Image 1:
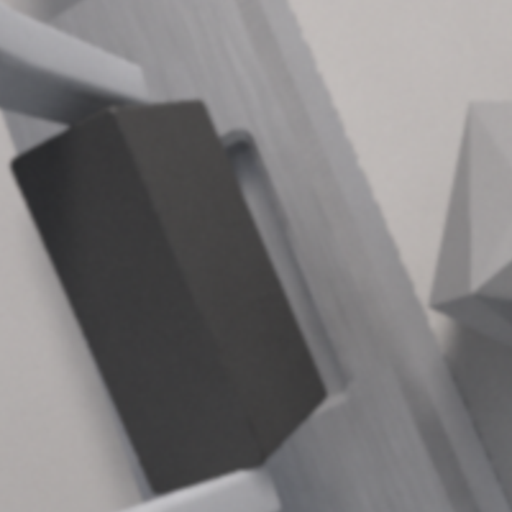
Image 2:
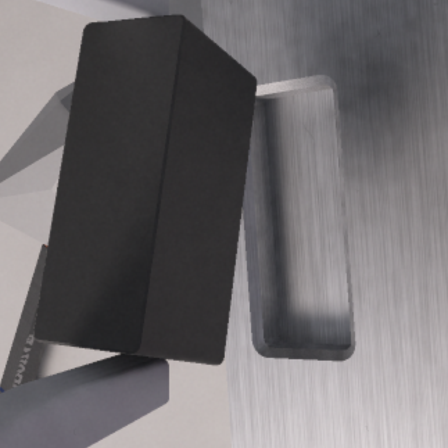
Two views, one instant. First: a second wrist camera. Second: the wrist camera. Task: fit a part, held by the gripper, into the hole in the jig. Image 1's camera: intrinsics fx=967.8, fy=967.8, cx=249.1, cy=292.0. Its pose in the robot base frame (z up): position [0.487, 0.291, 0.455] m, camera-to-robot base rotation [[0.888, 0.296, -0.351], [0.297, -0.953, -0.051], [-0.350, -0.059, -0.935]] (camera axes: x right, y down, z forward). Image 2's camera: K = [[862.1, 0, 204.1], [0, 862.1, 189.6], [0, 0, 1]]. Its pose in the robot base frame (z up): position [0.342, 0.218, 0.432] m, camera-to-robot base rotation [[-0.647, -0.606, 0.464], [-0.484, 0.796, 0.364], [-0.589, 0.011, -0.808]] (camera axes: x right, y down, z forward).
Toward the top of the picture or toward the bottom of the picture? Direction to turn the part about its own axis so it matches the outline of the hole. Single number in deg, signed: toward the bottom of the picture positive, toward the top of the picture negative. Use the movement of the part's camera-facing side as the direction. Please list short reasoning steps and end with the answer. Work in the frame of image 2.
Across its leading end, its midline runs from x=174, y=358 to x=211, y=80
Matched to the hole, that would run from x=184, y=358 to x=202, y=80
So it's rolled about 4° toward the bottom of the picture
Final answer: -4
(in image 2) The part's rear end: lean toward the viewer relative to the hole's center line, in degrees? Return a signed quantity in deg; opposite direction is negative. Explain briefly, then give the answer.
Leading end at x=193, y=214
30 mm back along its center line: x=110, y=176
If it were straight, that would be at x=87, y=220
The difference has a component of 19.9 px toward the viewer
At about 4.36 px/mm, that's 19.9 / 4.36 = 4.6 mm
Its rear end leans asin(4.6 / 30) = 9° that way, so its leading end points away from the viewer
Final answer: 9
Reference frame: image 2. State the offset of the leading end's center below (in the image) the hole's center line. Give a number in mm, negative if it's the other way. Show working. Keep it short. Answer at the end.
Leading end at x=193, y=214, hole at x=293, y=219
Gap along the axis ≈ 30.0 mm
Pushed straight in, it lands at x=273, y=210
Its miss has a component of 10.7 px toward the top of the picture
Scale that way ≈ 4.46 px/mm
Offset = 10.7 / 4.46 = 2.4 mm
Final answer: -2.4
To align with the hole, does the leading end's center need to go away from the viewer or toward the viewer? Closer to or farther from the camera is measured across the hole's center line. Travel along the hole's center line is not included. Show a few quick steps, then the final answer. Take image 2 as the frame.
Image 2: leading end at x=193, y=214, hole at x=293, y=219
Image 1: leading end at x=217, y=269, hole at x=247, y=280
Let g be the gap along the axis, d the offset away from image 2's camera, and s the offset downward in image 2
s ≈ -2.4 mm
In image 2 it looks 19.4 mm out along the axis: 0.51 g + 0.86 d + 0.01 s = 19.4
In image 1 it looks 5.6 mm out along the axis: 0.36 g - 0.76 d + 0.54 s = 5.6
Solving: g = 29.7 mm, d = 5.0 mm
Final answer: toward
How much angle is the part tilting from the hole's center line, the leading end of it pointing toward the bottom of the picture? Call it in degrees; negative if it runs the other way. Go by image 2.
14
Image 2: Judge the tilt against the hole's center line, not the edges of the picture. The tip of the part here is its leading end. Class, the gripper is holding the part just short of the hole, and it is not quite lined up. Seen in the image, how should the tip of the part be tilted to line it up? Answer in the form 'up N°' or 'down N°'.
up 14°
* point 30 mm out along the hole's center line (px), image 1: x=188, y=269
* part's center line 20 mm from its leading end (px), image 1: x=165, y=294
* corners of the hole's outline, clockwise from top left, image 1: x=154, y=181, x=242, y=134, x=348, y=389, x=252, y=430
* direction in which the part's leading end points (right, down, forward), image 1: [0.38, -0.22, 0.90]
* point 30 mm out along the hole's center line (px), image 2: x=215, y=225
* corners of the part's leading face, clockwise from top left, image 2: x=168, y=82, x=256, y=77, x=222, y=364, x=130, y=352
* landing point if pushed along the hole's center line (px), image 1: x=272, y=281
